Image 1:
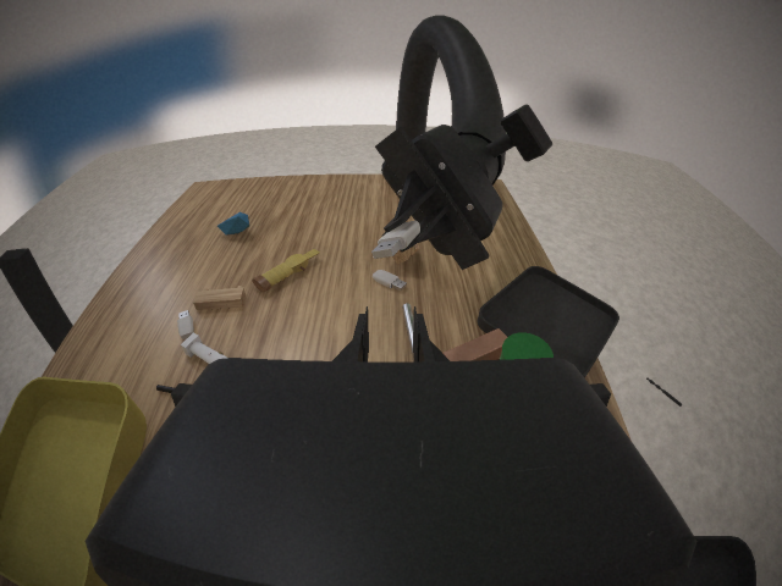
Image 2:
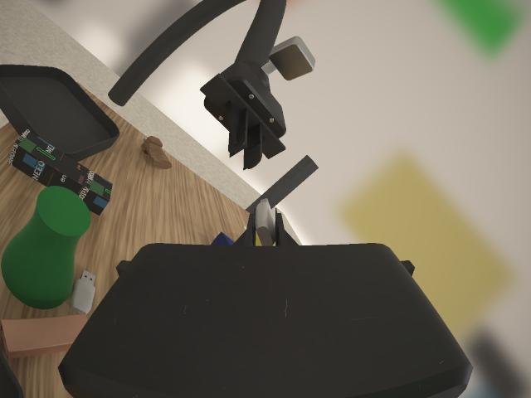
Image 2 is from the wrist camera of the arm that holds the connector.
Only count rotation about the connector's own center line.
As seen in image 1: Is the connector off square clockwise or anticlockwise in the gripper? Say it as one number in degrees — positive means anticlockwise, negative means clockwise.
-18

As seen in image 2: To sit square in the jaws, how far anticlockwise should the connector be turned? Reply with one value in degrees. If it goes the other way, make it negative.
-18
